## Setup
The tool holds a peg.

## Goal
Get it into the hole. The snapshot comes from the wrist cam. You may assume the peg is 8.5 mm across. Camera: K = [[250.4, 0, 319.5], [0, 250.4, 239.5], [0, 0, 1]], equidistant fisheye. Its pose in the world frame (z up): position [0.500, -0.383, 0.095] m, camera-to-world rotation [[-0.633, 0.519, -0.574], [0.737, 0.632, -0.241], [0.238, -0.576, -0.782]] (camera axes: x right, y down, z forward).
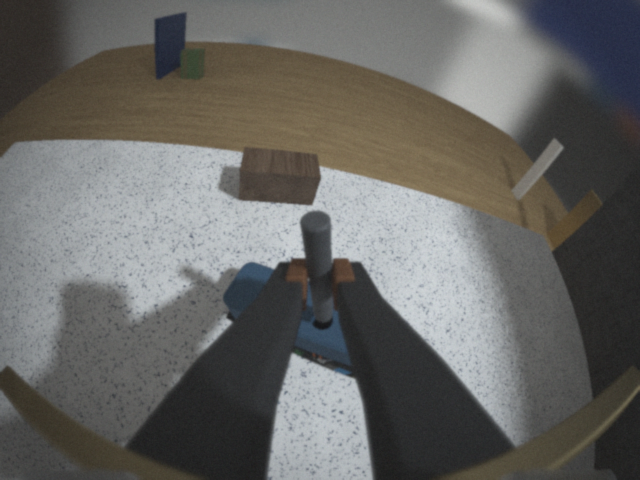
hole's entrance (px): (322, 319)
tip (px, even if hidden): (323, 314)
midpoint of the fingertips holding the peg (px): (320, 273)
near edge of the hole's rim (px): (321, 330)
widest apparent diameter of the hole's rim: 22 px
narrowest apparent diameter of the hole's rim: 20 px
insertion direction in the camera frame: [0.00, 0.67, 0.75]
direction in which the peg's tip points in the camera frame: [0.05, 0.67, 0.74]
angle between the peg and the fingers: 59 degrees
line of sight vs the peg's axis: 25 degrees
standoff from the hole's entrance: 5 mm
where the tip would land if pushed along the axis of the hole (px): (323, 319)
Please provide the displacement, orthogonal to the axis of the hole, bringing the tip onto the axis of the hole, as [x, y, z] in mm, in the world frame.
[0.6, -0.2, -0.1]
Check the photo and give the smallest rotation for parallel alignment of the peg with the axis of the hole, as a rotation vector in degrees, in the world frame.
[-2, -1, 0]
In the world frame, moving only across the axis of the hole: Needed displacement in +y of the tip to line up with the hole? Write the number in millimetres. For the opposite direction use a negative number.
0
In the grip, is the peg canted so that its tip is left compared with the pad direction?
no
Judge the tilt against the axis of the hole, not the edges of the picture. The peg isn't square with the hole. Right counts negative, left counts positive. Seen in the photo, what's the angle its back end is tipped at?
3°
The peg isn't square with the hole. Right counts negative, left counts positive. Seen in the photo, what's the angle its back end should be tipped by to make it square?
-3°
